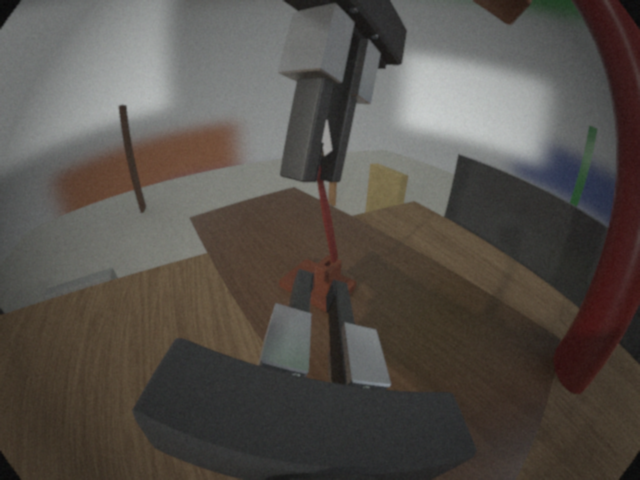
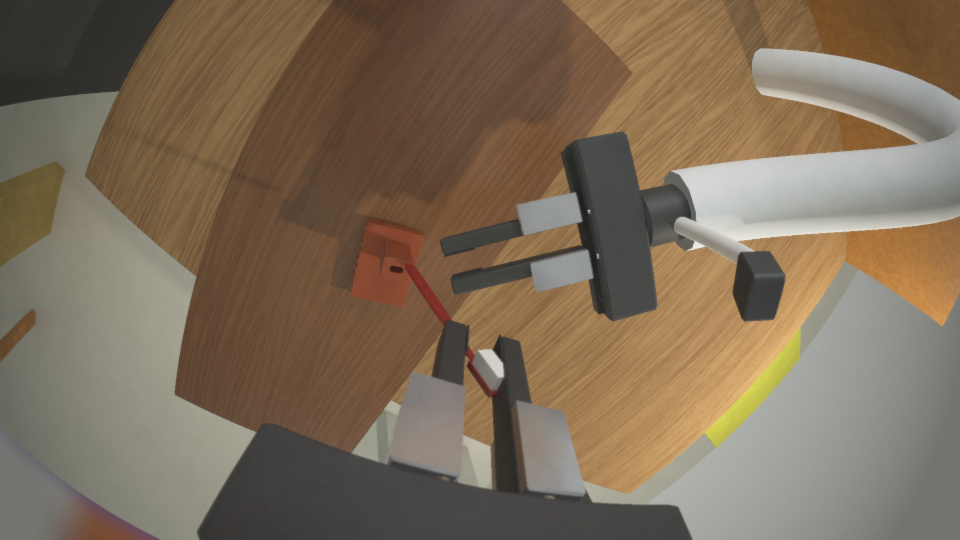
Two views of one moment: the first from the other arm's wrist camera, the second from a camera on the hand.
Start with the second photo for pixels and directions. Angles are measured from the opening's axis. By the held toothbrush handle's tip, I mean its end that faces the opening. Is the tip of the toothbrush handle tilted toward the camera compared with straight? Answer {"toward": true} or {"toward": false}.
{"toward": true}

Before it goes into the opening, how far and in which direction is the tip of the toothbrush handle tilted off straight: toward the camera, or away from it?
7° toward the camera

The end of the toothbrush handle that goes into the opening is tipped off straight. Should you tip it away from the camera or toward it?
away

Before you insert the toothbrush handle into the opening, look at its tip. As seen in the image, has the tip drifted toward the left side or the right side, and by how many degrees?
The left side, 14 degrees

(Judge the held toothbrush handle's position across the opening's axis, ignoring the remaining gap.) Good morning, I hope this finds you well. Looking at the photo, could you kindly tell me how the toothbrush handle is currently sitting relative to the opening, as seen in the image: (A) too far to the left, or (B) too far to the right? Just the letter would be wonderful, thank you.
B

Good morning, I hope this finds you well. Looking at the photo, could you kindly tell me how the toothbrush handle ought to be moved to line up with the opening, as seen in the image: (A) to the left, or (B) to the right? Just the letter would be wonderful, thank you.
A

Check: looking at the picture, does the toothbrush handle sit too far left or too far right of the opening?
Too far right

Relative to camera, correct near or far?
Far

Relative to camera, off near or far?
Near
